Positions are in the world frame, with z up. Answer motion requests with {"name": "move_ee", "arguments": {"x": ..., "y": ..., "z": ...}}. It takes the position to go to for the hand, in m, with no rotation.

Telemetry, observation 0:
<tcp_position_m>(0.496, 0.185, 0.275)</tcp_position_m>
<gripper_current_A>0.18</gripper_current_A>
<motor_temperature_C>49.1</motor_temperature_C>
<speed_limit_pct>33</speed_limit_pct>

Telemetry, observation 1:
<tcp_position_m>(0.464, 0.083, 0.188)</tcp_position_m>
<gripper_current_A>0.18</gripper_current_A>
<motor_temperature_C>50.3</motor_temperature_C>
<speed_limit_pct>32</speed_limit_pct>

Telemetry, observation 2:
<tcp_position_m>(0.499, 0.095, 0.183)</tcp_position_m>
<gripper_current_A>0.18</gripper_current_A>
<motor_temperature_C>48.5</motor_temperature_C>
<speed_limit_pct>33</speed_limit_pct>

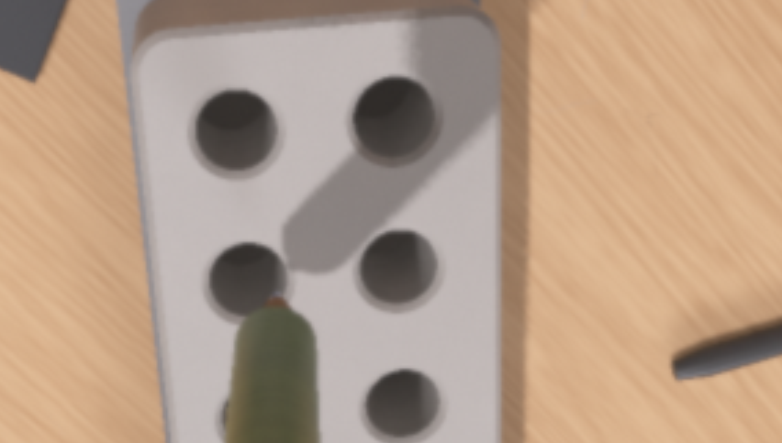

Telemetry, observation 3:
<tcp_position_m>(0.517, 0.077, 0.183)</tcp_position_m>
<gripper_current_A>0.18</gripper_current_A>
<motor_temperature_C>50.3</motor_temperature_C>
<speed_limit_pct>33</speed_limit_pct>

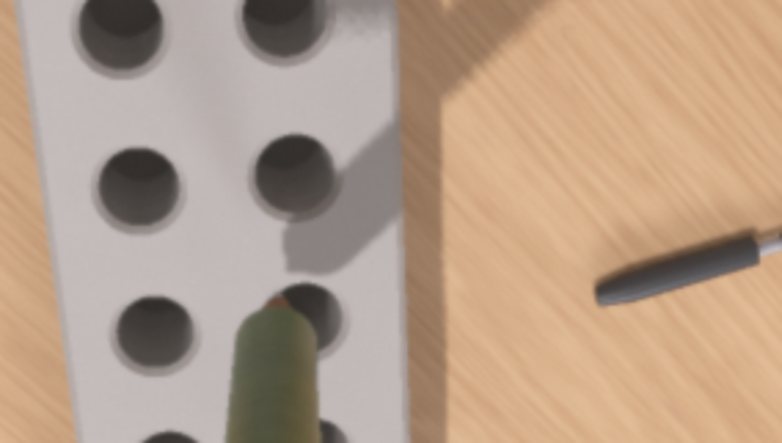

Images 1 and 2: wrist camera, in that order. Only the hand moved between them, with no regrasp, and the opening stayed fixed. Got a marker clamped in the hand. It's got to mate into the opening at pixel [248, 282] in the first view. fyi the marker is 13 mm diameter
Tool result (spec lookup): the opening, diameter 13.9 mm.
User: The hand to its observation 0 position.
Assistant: {"name": "move_ee", "arguments": {"x": 0.496, "y": 0.185, "z": 0.275}}
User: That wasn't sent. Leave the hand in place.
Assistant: {"name": "move_ee", "arguments": {"x": 0.517, "y": 0.077, "z": 0.183}}
